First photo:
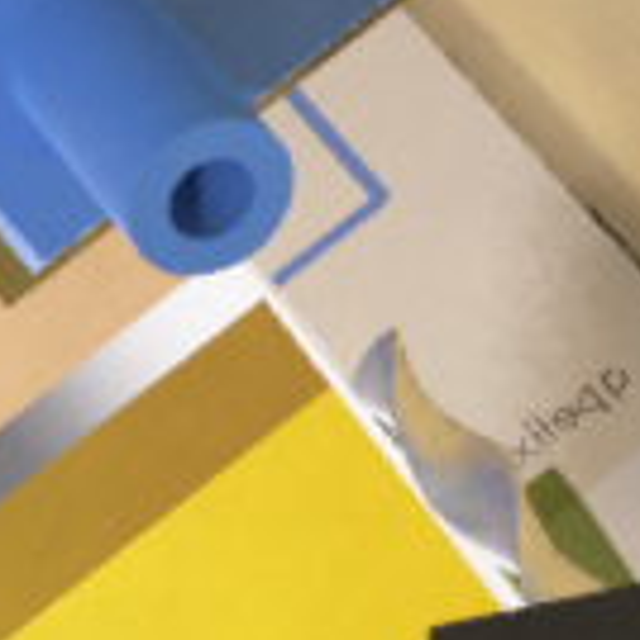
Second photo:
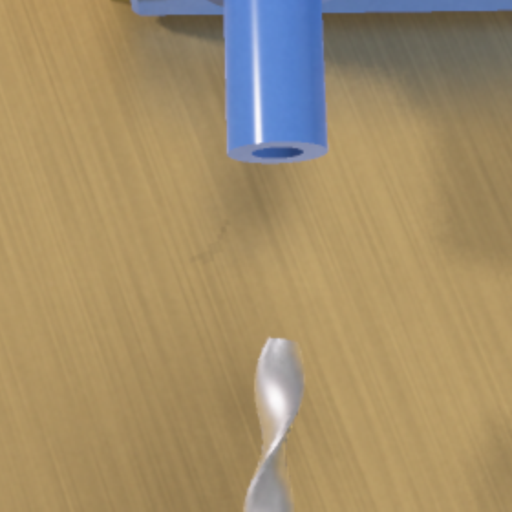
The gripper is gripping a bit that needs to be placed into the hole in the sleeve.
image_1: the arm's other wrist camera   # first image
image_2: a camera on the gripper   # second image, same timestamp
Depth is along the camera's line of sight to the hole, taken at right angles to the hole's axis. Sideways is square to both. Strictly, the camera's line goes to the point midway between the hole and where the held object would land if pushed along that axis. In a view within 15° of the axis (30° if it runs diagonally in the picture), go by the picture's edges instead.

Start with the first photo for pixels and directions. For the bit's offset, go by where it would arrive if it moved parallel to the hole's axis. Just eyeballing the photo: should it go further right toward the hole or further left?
It should go further left.
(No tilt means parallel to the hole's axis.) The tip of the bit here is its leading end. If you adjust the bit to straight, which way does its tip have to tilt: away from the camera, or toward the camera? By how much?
Away from the camera, 7 degrees
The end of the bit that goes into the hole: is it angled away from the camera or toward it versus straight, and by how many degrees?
Toward the camera, 7°
